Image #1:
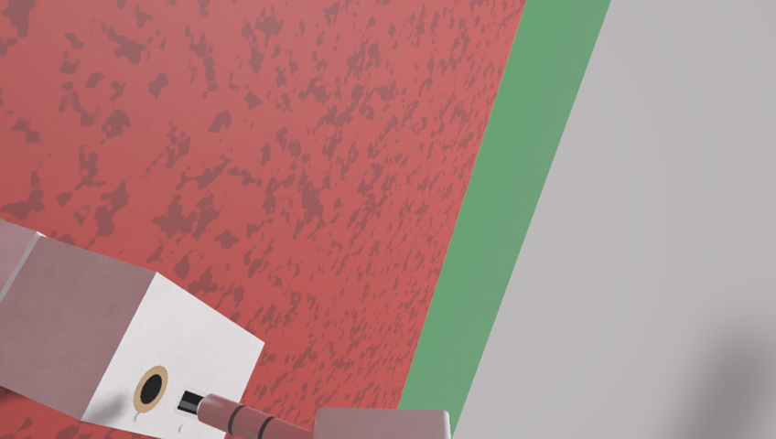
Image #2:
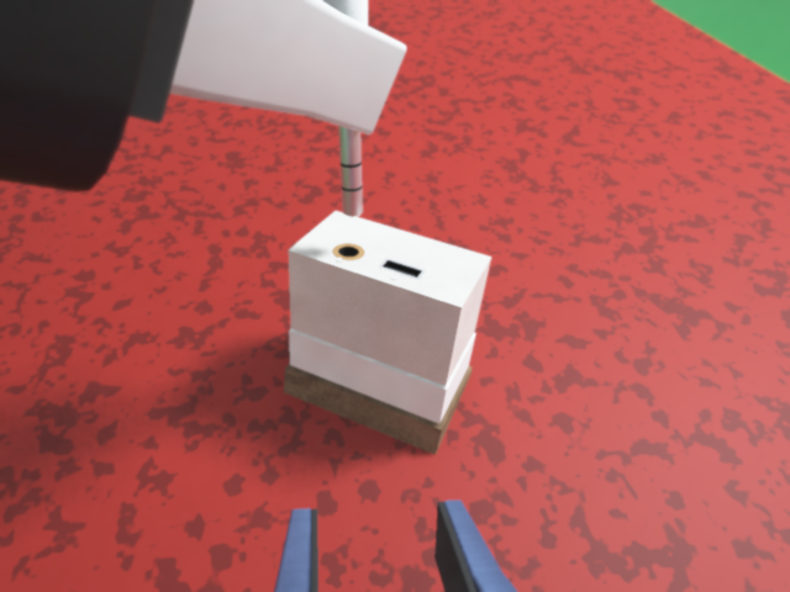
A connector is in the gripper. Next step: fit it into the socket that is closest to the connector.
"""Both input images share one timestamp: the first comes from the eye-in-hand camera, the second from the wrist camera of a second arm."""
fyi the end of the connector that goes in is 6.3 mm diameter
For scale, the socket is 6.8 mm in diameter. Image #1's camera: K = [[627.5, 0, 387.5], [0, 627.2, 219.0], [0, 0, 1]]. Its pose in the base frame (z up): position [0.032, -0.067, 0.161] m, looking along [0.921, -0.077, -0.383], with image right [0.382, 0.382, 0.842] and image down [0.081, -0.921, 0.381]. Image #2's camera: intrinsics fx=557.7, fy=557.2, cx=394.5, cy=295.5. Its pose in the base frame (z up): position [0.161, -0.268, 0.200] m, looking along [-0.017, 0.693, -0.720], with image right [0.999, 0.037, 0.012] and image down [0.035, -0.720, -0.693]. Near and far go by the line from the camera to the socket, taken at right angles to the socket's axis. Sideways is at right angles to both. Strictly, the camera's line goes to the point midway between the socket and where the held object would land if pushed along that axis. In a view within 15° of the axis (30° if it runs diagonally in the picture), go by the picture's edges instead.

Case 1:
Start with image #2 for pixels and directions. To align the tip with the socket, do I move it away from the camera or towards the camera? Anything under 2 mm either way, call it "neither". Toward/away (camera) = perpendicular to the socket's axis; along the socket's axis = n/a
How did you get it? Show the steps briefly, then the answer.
Image #2: tip at (352, 214), socket at (348, 251)
Image #1: tip at (204, 406), socket at (151, 389)
Let g be the gap along the axis, d the offset away from image #2's camera, and s the offset to the right in image #2
s ≈ 0.7 mm
In image #2 it looks 11.7 mm out along the axis: 0.85 g + 0.53 d = 11.7
In image #1 it looks -0.7 mm across the axis (down is positive): -0.89 d - 0.46 s = -0.7
Solving: g = 13.5 mm, d = 0.4 mm
Answer: neither
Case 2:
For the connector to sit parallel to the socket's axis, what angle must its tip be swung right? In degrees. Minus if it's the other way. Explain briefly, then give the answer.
Tip at (352, 214)
50 mm back along its center line: (345, 41)
If it were straight, that would be at (360, 43)
The difference has a component of 14.8 px left
At about 3.85 px/mm, that's 14.8 / 3.85 = 3.8 mm
Its back end leans asin(3.8 / 50) = 4° that way, so its tip points right
Answer: -4
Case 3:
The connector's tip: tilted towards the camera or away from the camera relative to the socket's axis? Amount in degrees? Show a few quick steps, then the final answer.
If it were straight, the connector would be seen about 62° from end-on
It's seen about 64° from end-on
Its back end leans 64 - 62 = 2° away from the camera, so its tip points towards the camera
Answer: Towards, 2°
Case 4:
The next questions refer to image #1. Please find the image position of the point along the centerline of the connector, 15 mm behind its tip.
(261, 429)
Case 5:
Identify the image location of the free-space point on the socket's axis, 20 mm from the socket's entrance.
(226, 418)
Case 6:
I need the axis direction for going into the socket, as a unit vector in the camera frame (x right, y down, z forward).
[-0.92, -0.23, 0.33]
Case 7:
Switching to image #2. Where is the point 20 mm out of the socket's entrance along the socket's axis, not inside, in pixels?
(351, 196)
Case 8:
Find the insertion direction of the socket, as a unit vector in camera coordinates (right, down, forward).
[-0.09, 0.80, 0.59]
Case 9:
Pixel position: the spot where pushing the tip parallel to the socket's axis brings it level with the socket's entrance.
(350, 251)
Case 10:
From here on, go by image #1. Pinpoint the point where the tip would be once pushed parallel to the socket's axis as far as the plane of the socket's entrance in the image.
(153, 386)
